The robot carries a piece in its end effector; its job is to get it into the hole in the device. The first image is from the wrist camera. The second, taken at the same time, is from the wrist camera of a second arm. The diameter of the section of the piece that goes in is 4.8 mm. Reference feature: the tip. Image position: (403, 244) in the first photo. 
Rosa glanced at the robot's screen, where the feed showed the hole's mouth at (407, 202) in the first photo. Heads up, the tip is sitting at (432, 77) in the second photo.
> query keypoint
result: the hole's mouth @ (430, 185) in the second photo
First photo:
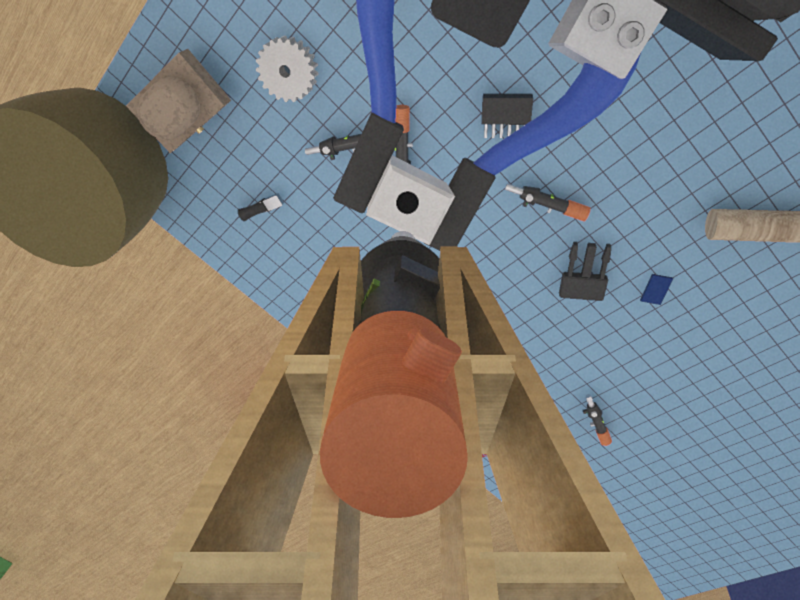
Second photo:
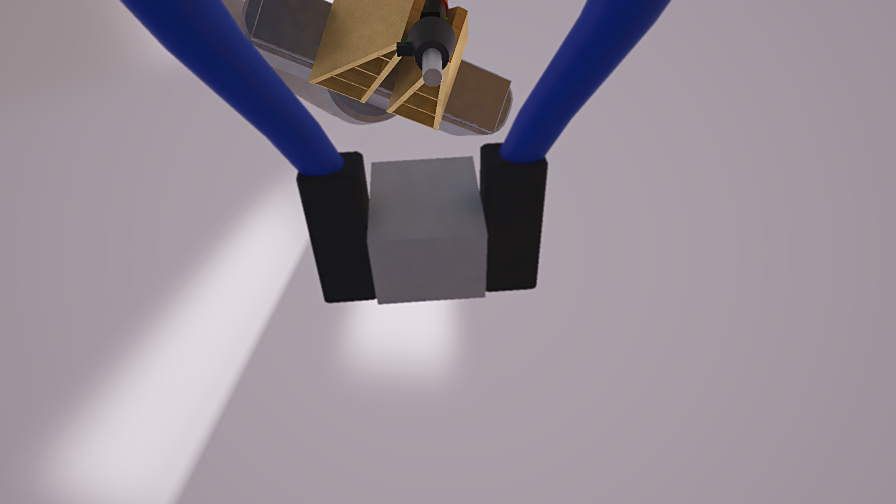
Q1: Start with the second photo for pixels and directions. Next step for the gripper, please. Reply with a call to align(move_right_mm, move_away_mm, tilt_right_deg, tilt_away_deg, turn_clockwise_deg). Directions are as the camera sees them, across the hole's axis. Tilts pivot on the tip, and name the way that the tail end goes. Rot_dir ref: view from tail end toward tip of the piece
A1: align(-2.7, 0.1, -2, -1, 0)
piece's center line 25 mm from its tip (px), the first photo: (400, 293)
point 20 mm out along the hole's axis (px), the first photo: (410, 221)
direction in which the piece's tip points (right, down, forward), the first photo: [0.02, -0.35, 0.94]
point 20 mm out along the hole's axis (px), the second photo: (425, 129)
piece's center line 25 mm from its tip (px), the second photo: (431, 37)
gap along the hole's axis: 43.2 mm
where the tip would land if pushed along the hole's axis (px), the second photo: (444, 183)
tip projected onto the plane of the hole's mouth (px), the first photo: (398, 197)
